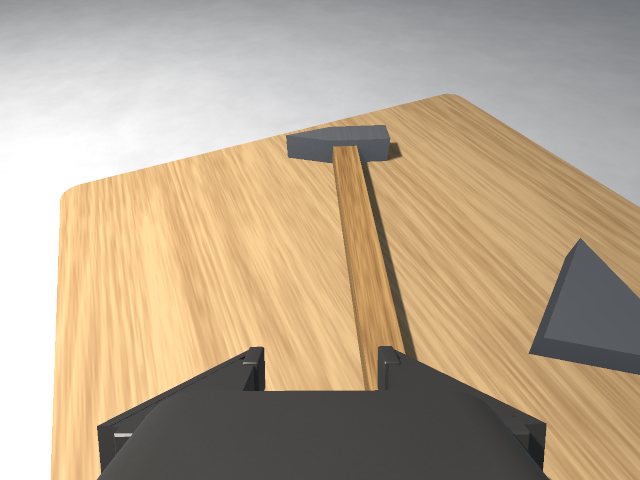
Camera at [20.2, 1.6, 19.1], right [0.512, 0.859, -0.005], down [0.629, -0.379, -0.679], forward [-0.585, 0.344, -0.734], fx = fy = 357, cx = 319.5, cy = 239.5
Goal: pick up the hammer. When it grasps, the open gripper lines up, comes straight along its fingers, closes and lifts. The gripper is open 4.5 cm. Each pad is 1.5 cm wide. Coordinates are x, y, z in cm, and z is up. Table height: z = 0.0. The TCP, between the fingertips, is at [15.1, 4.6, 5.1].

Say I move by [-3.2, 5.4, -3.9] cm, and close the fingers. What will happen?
It swings in the fingers, since they grip too far from its center of mass.
